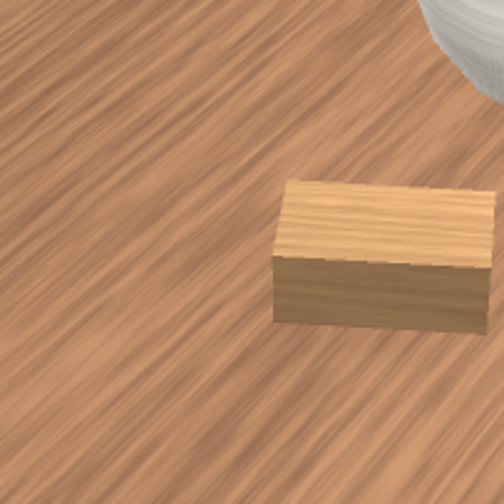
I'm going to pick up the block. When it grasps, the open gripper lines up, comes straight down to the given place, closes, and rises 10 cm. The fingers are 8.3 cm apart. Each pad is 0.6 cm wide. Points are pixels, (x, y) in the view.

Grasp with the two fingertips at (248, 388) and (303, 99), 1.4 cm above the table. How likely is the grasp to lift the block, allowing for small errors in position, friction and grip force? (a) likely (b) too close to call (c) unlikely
b
